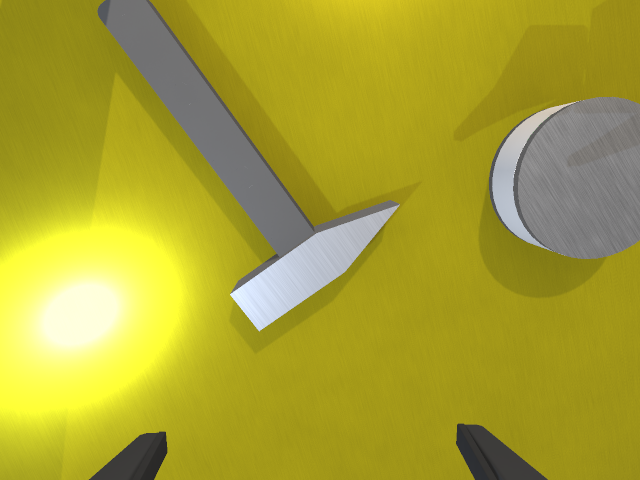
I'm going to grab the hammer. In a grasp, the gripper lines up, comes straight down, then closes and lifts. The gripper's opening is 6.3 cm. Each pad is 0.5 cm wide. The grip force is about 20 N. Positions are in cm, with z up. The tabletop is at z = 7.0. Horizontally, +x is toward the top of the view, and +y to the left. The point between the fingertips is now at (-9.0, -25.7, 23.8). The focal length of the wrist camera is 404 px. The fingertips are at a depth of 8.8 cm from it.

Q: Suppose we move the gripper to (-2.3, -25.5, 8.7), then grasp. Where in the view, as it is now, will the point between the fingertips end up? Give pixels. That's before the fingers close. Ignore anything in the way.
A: (306, 149)

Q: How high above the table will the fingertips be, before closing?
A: 1.7 cm

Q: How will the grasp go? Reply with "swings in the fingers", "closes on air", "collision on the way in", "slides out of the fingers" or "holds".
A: collision on the way in

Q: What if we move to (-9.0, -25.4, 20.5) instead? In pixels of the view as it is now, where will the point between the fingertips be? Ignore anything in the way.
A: (299, 363)

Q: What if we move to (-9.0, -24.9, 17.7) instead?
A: (288, 327)

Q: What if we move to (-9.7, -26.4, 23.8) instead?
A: (341, 465)

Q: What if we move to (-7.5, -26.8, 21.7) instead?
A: (350, 332)
